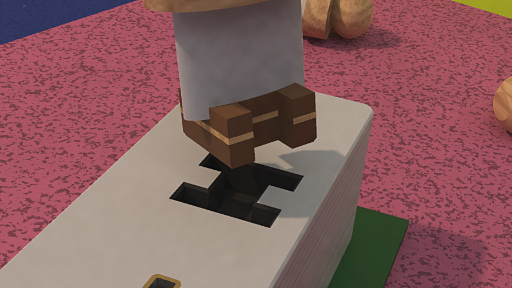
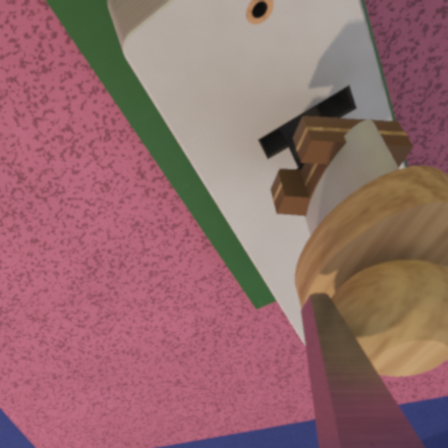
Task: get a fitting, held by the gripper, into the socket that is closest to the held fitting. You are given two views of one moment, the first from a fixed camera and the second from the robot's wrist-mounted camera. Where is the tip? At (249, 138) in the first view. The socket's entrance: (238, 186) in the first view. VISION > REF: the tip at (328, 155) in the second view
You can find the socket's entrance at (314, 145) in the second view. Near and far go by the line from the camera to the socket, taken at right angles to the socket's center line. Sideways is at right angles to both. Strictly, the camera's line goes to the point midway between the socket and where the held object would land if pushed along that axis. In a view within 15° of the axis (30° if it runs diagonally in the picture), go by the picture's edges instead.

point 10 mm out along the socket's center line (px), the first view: (241, 153)
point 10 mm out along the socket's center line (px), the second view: (327, 161)
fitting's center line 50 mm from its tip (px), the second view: (377, 279)
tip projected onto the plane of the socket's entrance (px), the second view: (311, 136)
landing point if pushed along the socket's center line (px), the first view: (244, 179)
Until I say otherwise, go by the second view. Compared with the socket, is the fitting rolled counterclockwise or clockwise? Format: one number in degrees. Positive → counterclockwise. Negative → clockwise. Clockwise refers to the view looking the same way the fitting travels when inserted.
-38.0
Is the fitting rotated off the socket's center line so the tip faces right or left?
right
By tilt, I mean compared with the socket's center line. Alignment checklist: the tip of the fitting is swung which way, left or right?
right
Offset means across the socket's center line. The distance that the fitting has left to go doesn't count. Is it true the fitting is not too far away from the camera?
Yes
